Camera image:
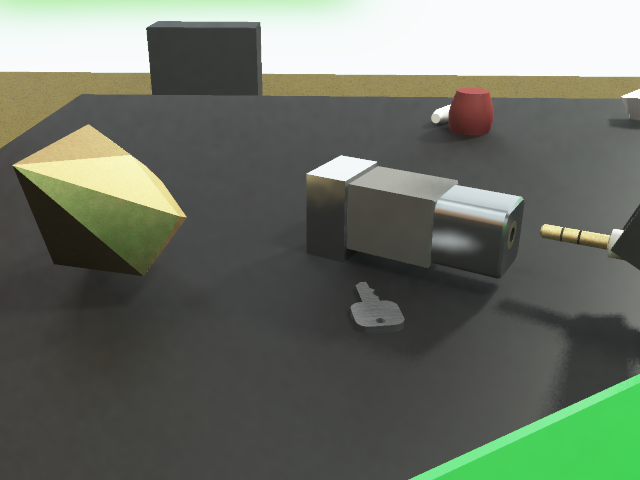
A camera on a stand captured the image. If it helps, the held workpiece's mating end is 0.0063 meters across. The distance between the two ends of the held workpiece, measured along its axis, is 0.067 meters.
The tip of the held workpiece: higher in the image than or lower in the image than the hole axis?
Higher
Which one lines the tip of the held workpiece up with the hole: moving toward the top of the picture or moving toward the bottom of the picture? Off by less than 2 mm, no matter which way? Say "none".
Down
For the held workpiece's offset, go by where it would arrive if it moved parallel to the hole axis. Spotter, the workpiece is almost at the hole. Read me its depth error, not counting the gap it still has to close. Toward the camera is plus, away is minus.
-19.4 mm
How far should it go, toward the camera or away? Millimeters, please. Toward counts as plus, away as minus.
+19.4 mm
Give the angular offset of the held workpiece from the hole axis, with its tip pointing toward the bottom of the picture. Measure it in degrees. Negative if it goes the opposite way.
1
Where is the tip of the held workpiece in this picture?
[541, 230]
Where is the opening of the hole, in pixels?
[512, 235]
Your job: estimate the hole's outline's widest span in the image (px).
16 px
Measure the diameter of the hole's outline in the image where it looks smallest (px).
3 px
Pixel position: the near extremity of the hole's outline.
[510, 234]
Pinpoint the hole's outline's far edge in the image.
[513, 235]
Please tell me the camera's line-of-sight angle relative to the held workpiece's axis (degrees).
78°
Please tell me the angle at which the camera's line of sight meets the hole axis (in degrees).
78°
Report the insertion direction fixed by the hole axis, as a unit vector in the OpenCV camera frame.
[-0.87, -0.21, 0.46]
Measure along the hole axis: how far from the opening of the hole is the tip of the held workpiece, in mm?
8.3 mm
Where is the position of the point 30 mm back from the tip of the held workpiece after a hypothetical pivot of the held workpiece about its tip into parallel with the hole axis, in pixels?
[611, 244]
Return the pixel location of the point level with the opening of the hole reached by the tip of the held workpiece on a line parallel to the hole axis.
[523, 226]
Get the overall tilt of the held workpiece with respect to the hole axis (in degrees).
2°
